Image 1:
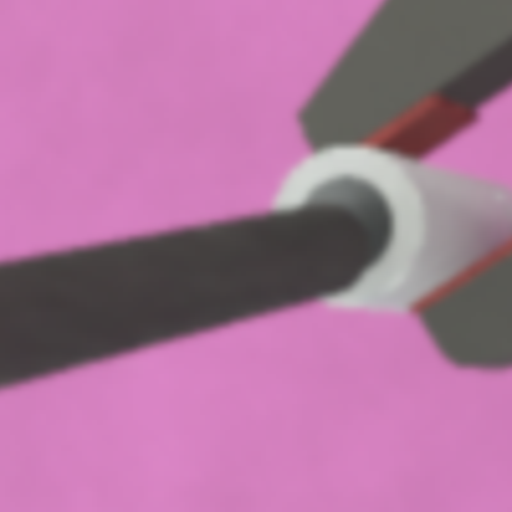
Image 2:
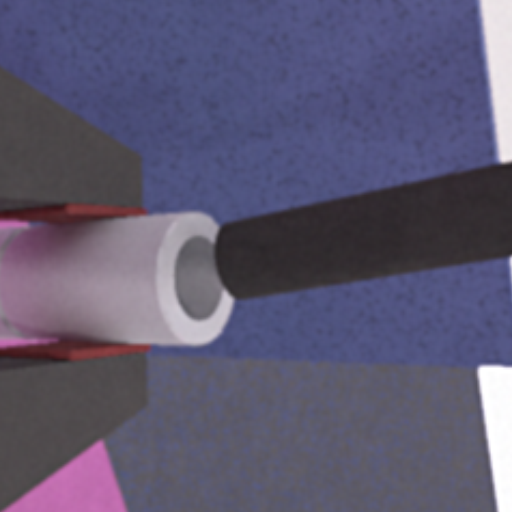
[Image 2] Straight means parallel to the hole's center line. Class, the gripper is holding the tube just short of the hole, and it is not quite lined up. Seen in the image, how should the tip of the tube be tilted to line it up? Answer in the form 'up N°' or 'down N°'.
up 7.4°
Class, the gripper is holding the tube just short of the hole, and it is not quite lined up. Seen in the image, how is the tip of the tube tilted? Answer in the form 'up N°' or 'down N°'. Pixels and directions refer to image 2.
down 7.4°
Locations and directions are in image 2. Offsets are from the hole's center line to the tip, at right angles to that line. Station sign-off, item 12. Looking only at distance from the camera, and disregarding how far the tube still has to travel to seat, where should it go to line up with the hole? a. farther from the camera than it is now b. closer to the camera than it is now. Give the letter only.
b
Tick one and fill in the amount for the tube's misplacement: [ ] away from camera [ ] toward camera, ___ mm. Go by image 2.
Away from camera, 2 mm
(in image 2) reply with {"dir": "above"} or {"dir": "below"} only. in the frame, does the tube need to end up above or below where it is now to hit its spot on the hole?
{"dir": "below"}
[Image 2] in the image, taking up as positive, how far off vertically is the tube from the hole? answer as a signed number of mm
+2 mm
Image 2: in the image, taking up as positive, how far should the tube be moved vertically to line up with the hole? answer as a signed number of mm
-2 mm
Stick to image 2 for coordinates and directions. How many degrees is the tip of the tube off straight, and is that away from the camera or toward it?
4.6°, toward the camera
